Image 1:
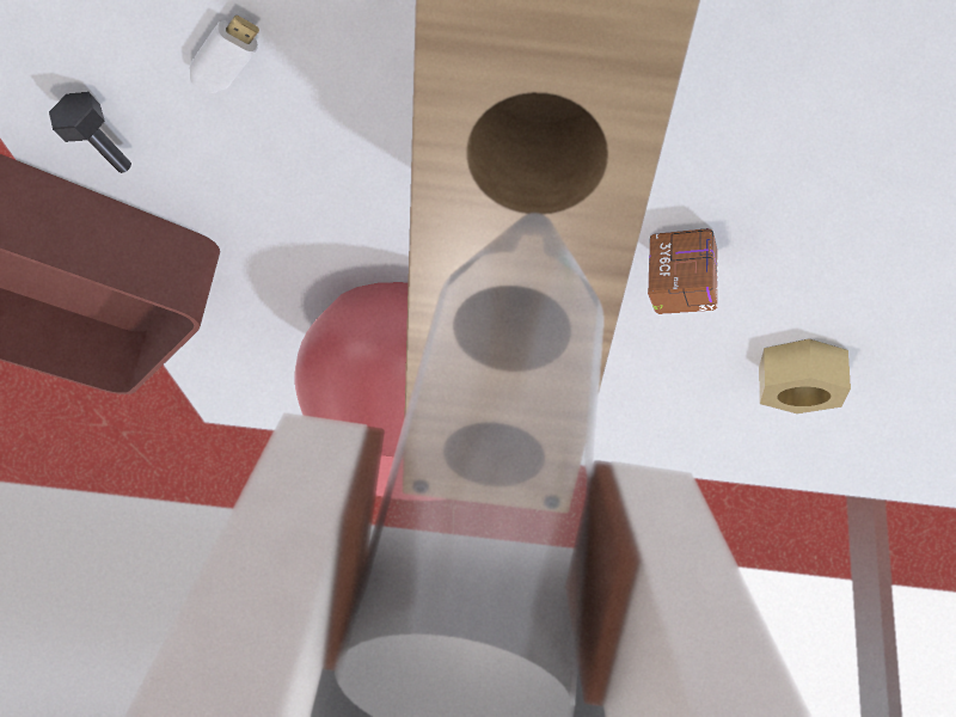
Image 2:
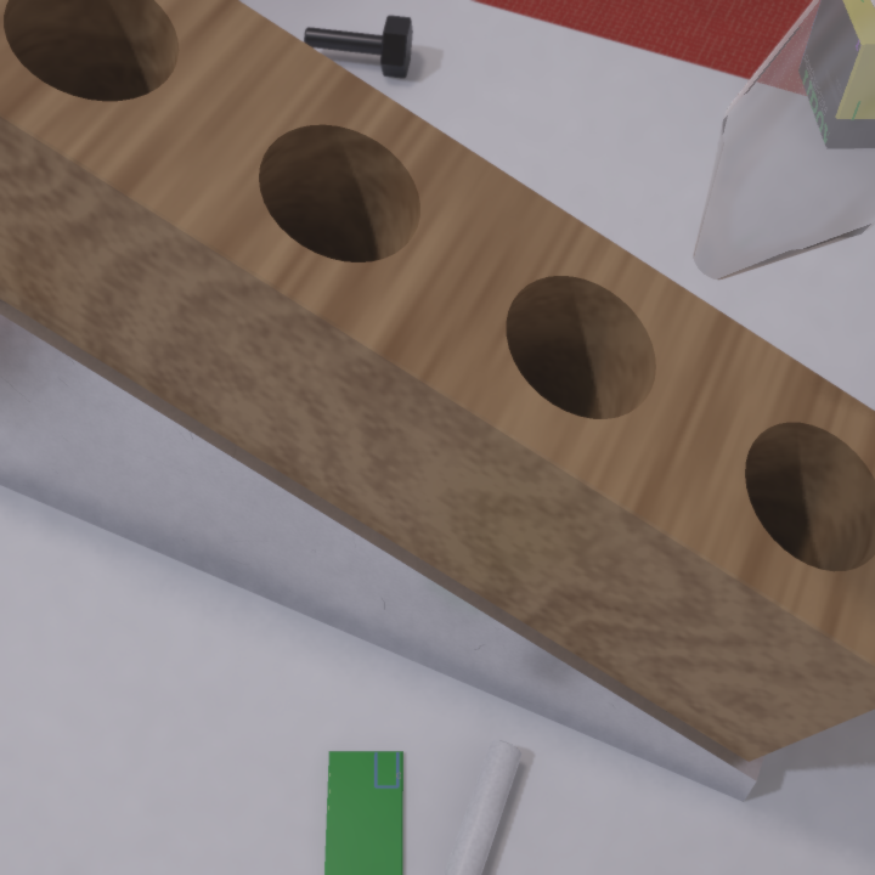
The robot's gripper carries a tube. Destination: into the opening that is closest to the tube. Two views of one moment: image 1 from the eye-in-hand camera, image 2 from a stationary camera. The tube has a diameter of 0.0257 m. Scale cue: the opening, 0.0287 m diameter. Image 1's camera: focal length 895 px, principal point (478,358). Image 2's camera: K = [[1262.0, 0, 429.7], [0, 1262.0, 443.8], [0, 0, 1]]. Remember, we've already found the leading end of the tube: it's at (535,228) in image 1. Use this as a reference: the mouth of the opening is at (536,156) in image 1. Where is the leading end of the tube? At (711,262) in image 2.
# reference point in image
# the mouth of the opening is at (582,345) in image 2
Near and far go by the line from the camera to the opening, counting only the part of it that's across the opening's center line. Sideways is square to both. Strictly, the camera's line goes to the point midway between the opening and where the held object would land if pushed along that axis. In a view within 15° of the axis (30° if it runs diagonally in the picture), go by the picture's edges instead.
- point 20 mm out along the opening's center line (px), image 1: (532,215)
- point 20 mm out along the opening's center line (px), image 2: (637,282)
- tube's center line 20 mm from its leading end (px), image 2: (789,177)
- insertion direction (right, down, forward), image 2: [-0.34, 0.44, 0.83]
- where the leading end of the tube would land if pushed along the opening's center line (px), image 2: (613,367)
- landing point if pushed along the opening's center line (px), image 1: (542,128)

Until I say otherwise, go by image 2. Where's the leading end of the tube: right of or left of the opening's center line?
right

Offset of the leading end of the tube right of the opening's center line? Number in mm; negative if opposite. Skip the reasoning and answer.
7

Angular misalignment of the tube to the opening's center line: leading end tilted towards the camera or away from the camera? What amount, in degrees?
3° towards

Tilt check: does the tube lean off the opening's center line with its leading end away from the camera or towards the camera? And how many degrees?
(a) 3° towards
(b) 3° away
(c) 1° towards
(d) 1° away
a
